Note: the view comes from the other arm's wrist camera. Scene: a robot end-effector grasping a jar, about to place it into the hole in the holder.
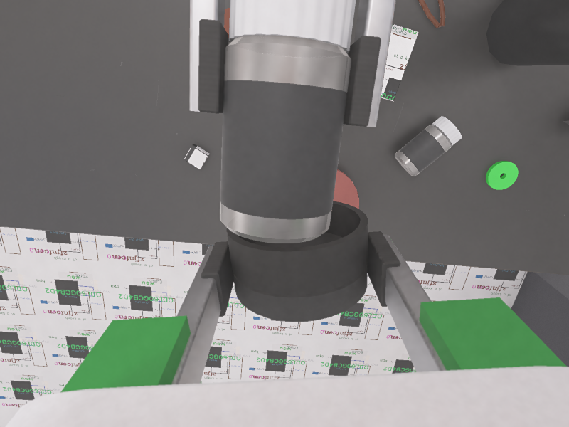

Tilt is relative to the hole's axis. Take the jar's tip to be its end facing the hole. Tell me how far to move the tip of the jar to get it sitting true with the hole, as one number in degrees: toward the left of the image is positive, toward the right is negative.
-9.4°
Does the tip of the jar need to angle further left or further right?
Further right
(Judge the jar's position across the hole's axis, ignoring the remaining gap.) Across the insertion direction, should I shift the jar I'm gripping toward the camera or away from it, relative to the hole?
I should shift it away from the camera.
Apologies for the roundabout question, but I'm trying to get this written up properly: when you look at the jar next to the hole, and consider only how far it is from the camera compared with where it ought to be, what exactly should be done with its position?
Move it farther from the camera
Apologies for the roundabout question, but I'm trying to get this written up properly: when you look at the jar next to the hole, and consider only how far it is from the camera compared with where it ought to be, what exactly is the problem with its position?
It's too close to the camera
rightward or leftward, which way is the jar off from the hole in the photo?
leftward
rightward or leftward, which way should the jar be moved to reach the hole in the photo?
rightward
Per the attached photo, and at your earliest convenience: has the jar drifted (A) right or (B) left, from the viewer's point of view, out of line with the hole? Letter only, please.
B
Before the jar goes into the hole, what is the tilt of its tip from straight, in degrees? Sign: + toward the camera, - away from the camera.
+2.7°
